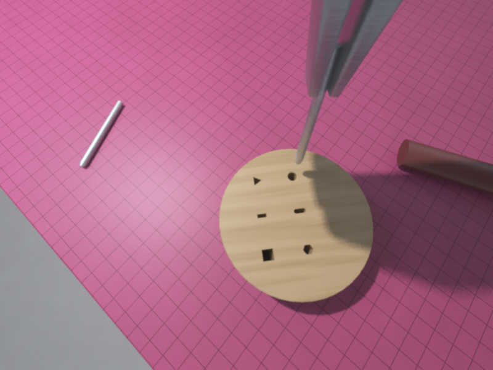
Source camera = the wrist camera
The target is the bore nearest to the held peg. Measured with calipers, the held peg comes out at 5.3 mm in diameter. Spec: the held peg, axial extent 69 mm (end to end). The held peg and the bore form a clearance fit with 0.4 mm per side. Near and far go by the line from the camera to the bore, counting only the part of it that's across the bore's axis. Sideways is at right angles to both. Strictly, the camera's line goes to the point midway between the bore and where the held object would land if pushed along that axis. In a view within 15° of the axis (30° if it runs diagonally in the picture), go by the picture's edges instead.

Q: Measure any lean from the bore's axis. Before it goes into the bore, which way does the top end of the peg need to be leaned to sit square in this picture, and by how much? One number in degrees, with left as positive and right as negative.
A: -6.7°
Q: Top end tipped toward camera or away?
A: away
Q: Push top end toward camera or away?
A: toward
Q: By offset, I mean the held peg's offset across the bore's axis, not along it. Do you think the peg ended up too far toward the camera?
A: No
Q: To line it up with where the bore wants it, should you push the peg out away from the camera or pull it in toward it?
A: Pull in
